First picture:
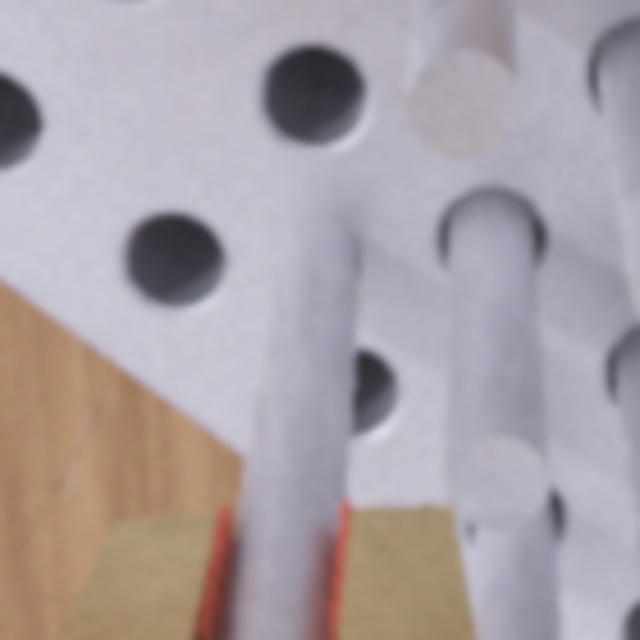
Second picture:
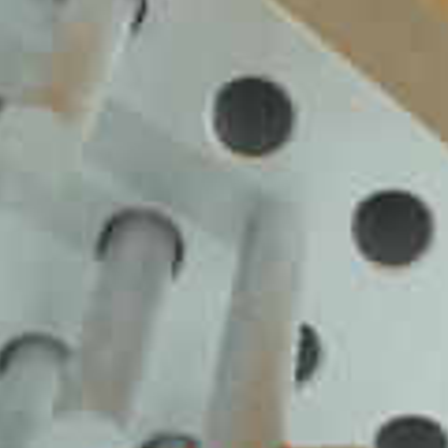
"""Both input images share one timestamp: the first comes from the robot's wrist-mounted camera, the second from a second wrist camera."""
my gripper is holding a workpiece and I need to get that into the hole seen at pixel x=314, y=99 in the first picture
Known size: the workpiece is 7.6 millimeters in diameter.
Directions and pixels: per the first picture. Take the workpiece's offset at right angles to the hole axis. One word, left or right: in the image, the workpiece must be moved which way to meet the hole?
left
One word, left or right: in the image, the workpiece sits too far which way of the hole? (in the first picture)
right
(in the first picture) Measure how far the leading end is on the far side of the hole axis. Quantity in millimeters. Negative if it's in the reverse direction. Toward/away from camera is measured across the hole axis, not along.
14.2
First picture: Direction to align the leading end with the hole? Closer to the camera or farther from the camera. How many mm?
14.2 mm closer
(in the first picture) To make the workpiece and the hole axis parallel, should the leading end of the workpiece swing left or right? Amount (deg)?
1 deg right
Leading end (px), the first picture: (318, 256)
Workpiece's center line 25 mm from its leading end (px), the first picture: (306, 377)
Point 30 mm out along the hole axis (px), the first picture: (292, 228)
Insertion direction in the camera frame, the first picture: [-0.01, -0.49, 0.87]
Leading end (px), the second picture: (277, 238)
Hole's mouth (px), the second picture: (280, 354)
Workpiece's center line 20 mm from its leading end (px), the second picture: (265, 310)
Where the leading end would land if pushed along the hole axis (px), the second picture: (277, 237)
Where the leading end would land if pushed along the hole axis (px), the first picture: (318, 255)
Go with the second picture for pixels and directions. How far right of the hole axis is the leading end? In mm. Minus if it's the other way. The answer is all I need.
-1.8
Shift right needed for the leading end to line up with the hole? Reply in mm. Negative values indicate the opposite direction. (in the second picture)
1.8
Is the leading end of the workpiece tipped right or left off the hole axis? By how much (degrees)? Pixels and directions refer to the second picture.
1 deg right
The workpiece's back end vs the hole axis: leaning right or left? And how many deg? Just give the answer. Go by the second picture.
1 deg left
